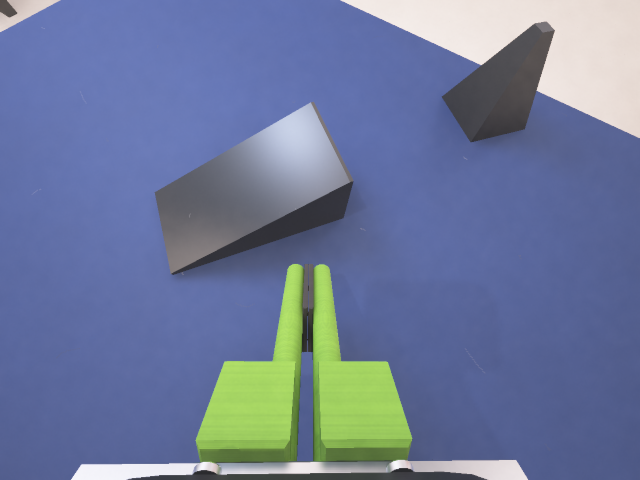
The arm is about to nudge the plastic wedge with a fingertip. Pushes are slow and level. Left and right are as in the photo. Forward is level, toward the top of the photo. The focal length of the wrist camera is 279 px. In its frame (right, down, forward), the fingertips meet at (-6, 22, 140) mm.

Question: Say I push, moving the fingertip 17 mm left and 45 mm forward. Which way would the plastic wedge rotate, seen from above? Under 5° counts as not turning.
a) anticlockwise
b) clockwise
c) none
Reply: c

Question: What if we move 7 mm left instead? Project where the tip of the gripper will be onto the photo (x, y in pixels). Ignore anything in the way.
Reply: (293, 282)

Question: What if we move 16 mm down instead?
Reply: (308, 289)

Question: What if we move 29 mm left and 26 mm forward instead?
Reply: (255, 234)

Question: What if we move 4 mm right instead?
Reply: (316, 282)
